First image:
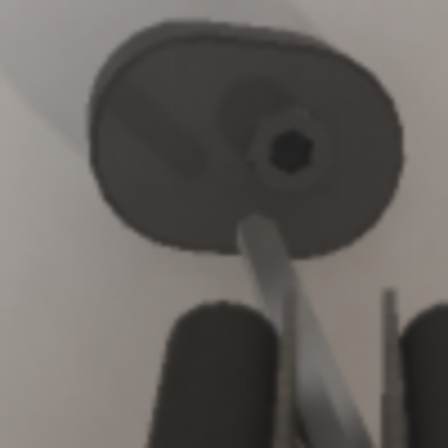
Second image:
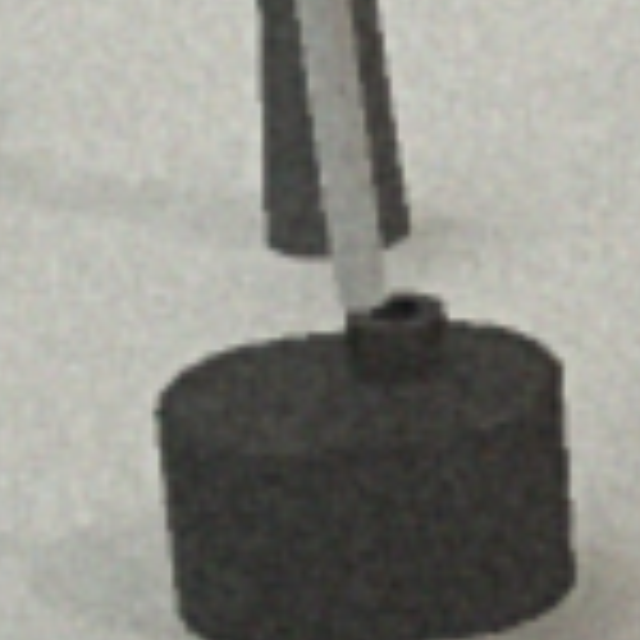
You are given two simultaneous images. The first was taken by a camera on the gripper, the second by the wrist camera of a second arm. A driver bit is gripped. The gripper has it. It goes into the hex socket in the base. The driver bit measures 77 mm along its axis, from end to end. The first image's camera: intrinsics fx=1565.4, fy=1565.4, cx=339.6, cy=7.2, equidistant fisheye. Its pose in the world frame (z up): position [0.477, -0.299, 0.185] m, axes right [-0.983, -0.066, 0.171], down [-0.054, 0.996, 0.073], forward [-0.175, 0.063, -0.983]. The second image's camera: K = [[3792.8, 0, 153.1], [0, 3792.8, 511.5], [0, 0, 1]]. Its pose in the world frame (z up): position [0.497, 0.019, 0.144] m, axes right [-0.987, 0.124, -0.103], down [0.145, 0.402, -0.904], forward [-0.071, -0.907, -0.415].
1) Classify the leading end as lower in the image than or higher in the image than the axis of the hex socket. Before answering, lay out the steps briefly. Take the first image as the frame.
Leading end at [255, 232], hex socket at [291, 151]
Gap along the axis ≈ 4.2 mm
Pushed straight in, it lands at [251, 223]
Its miss has a component of 70.9 px down in the image
Scale that way ≈ 9.38 px/mm
Offset = 70.9 / 9.38 = 7.6 mm
Answer: lower

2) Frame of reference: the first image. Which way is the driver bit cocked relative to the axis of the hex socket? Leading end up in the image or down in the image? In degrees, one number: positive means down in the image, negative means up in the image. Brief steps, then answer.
Leading end at [255, 232]
50 mm back along its center line: [310, 377]
If it were straight, that would be at [338, 381]
The difference has a component of 4.3 px up in the image
At about 13.25 px/mm, that's 4.3 / 13.25 = 0.3 mm
Its tail end leans asin(0.3 / 50) = 0° that way
Answer: 0

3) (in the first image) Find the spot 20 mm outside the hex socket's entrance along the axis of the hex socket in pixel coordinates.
[322, 187]

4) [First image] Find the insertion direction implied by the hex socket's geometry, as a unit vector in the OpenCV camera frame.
[-0.17, -0.07, 0.98]

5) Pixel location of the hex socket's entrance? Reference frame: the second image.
[395, 311]

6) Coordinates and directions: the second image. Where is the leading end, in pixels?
[362, 304]

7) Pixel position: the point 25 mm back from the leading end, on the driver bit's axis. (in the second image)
[324, 11]

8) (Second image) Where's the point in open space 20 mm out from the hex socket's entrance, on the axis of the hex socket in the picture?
[376, 84]

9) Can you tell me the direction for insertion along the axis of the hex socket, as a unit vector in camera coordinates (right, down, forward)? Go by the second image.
[0.10, 0.90, 0.41]

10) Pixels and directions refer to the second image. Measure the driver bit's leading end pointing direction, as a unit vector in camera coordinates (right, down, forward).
[0.14, 0.90, 0.41]

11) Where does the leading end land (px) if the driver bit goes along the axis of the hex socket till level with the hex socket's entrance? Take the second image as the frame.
[366, 351]

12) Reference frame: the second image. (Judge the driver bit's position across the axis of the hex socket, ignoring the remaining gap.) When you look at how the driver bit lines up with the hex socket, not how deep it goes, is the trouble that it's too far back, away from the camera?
No

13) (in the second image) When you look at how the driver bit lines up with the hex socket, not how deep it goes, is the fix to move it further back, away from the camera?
Yes
